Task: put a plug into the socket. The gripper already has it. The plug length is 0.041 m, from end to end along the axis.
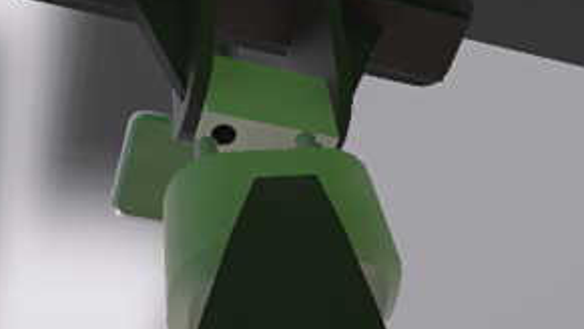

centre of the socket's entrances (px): (267, 143)
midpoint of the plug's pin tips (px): (255, 141)
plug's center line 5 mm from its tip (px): (258, 158)
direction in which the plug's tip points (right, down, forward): [-0.20, -0.47, 0.86]
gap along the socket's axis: 12 mm
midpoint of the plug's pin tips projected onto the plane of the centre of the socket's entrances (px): (253, 107)
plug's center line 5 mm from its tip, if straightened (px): (256, 157)

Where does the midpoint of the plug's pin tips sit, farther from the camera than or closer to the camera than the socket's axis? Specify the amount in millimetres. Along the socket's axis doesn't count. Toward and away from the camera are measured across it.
closer, 9 mm

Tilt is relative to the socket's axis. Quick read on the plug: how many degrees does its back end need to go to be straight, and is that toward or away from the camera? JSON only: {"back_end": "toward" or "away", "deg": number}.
{"back_end": "toward", "deg": 3}

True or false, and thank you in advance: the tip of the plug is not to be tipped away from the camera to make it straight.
False

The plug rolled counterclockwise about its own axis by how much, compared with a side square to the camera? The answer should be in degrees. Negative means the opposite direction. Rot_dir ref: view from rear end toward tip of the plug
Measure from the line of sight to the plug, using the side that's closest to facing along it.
-12

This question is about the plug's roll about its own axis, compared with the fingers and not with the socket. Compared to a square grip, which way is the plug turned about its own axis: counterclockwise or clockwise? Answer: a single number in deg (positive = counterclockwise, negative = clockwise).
-6

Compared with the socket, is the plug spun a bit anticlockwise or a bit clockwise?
anticlockwise

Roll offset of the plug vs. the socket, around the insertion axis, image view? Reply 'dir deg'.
ccw 13
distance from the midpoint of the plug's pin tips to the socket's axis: 10 mm
